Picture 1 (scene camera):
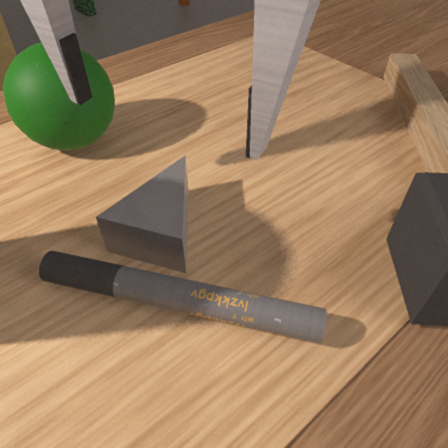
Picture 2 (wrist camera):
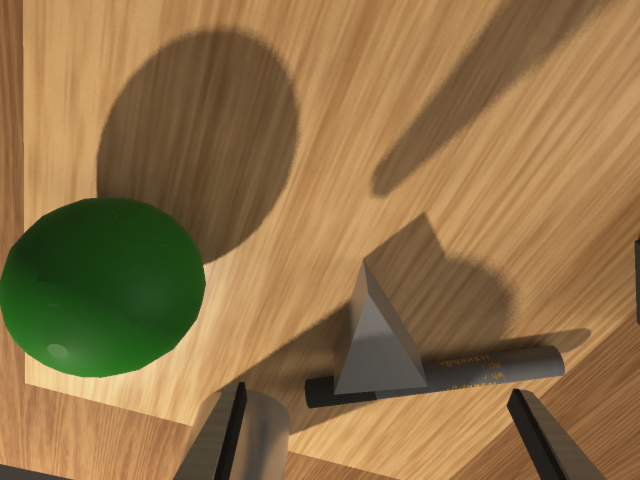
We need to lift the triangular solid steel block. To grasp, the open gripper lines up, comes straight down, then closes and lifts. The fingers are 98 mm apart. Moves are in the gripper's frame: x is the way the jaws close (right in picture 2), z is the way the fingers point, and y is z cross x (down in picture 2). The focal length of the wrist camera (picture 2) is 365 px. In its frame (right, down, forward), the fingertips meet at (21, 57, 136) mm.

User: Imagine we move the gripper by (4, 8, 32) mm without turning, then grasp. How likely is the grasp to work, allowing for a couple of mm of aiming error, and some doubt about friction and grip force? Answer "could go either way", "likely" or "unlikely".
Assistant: could go either way

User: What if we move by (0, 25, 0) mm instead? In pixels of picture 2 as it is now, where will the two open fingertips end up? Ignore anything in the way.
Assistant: (252, 430) and (493, 436)

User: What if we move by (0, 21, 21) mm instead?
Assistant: (259, 381) and (477, 386)
